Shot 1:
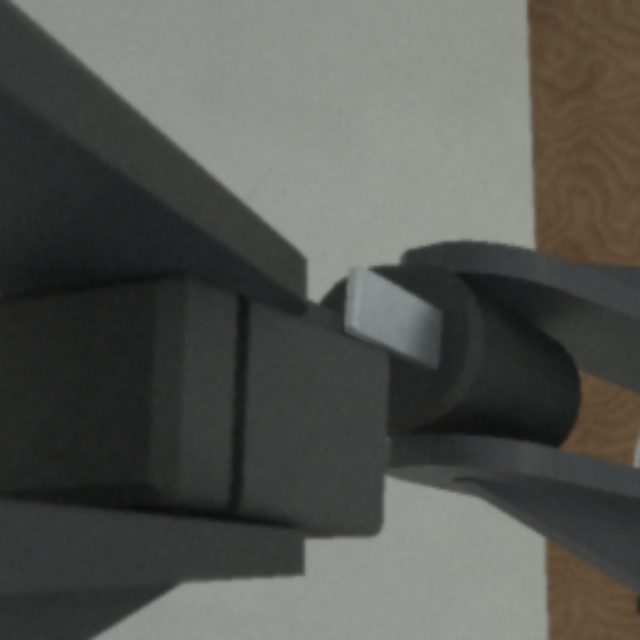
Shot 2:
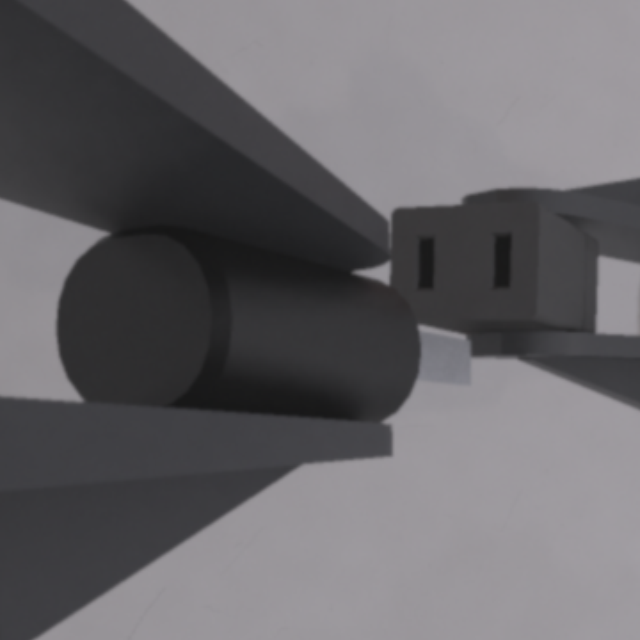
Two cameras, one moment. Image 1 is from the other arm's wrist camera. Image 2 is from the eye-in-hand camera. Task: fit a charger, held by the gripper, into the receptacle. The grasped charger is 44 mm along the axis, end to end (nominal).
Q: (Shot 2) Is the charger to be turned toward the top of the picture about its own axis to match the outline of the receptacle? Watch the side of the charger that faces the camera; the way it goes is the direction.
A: No

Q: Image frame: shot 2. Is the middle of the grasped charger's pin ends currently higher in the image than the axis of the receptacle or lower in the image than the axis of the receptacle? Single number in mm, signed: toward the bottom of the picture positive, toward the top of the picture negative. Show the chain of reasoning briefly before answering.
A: Tip at (430, 365), receptacle at (462, 261)
Gap along the axis ≈ 4.1 mm
Pushed straight in, it lands at (446, 367)
Its miss has a component of 106.3 px toward the bottom of the picture
Scale that way ≈ 6.77 px/mm
Offset = 106.3 / 6.77 = 15.7 mm
So: 15.7

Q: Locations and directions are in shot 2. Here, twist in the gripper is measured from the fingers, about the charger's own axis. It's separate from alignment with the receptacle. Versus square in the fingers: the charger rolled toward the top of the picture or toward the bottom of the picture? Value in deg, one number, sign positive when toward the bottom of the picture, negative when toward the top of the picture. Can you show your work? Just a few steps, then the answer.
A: Across its tip, its midline runs from (430, 343) to (430, 387)
Square in the fingers, that would run from (430, 343) to (430, 387)
So it's rolled about 0°
So: 0

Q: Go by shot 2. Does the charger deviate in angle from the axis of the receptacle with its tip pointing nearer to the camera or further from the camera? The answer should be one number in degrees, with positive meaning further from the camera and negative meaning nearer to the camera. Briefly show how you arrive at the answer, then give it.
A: If it were straight, the charger would be seen about 33° from end-on
It's seen about 38° from end-on
Its rear end leans 38 - 33 = 5° further from the camera, so its tip points nearer to the camera
So: -5

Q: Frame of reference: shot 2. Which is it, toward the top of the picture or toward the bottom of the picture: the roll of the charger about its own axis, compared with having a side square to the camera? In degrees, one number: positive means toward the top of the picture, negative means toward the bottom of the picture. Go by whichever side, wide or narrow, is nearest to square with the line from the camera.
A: 9
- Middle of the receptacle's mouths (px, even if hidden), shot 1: (276, 449)
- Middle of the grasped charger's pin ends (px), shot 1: (295, 299)
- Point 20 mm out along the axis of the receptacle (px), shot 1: (408, 481)
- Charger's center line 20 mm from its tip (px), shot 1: (407, 353)
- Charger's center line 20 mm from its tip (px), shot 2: (325, 350)
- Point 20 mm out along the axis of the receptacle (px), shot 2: (376, 228)
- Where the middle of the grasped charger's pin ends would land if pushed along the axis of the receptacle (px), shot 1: (264, 286)
